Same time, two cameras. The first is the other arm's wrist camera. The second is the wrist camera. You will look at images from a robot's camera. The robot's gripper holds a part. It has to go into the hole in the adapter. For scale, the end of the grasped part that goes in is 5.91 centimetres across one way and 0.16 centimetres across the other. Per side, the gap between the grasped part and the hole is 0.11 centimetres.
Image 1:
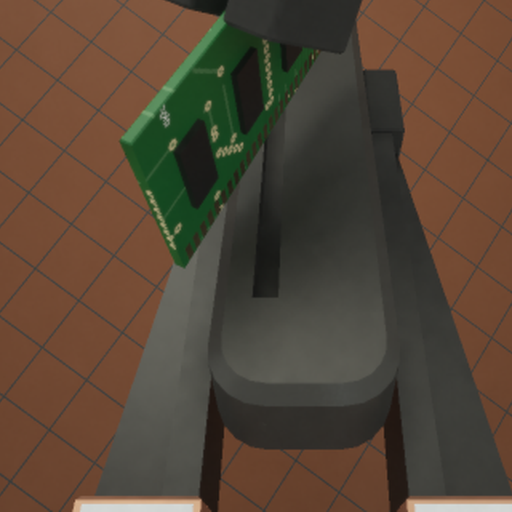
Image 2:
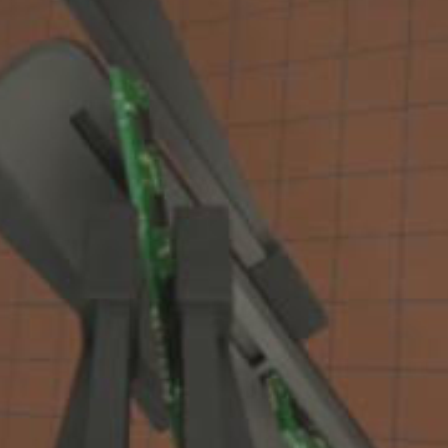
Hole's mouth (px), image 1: [273, 153]
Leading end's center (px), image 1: [271, 122]
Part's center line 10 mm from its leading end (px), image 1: [267, 84]
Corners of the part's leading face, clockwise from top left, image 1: [332, 20], [339, 22], [188, 263], [179, 259]
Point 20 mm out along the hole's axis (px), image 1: [269, 63]
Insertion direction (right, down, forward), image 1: [0.00, 0.76, 0.65]
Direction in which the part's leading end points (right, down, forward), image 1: [0.02, 0.61, 0.79]
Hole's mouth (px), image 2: [171, 243]
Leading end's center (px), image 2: [168, 250]
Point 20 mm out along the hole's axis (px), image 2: [172, 271]
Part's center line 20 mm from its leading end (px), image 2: [156, 258]
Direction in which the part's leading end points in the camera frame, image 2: [0.12, -0.12, 0.98]
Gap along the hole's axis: 8.3 mm
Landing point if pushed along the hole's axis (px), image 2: [168, 239]
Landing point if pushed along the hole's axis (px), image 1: [273, 157]
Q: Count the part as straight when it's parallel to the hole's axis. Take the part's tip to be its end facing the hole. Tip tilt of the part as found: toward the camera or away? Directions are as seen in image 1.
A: As found, the tip is tilted 12° away from the camera.
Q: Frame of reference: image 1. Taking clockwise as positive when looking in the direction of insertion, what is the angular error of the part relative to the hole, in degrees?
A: 25°
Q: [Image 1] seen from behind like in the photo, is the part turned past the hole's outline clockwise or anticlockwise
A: clockwise
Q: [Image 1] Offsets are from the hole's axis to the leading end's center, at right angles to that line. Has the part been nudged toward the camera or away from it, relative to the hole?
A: Toward it
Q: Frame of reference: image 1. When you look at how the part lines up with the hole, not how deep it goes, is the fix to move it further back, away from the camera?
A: Yes
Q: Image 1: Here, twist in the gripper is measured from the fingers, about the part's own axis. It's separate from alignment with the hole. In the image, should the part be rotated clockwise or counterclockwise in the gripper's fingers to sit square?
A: clockwise
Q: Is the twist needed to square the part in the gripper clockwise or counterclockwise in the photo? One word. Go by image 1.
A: clockwise
